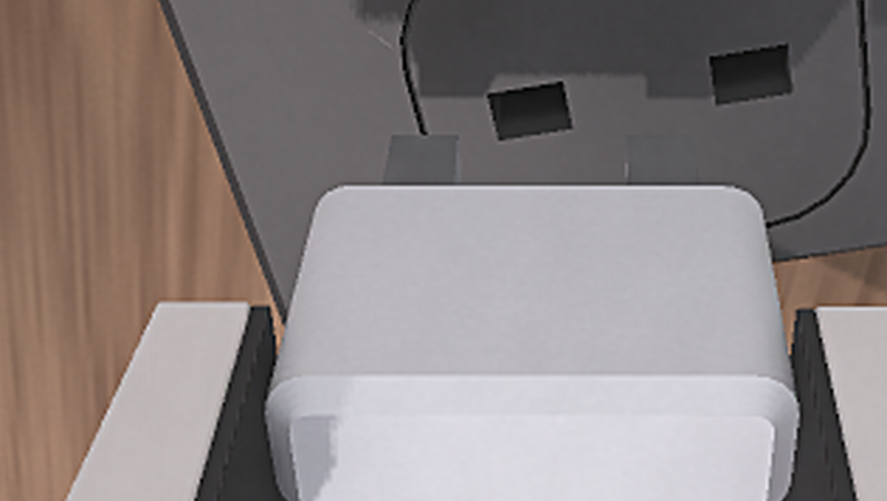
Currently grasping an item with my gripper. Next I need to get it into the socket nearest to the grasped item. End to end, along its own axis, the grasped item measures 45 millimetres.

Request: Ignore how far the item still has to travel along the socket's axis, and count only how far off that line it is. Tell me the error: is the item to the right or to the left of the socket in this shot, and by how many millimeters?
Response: To the left, 9 millimeters
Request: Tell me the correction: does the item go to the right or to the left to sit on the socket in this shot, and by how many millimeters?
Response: To the right, 9 millimeters
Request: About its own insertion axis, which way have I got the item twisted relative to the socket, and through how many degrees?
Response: Clockwise, through 11 degrees.
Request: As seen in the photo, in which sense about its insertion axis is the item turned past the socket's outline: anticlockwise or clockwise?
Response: clockwise
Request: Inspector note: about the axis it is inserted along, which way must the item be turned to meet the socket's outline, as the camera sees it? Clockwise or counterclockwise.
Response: counterclockwise
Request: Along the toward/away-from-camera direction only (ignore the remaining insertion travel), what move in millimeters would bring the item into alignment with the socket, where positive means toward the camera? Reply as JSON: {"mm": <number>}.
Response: {"mm": 2}
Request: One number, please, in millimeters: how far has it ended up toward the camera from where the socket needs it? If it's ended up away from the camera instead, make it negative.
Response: -2 mm
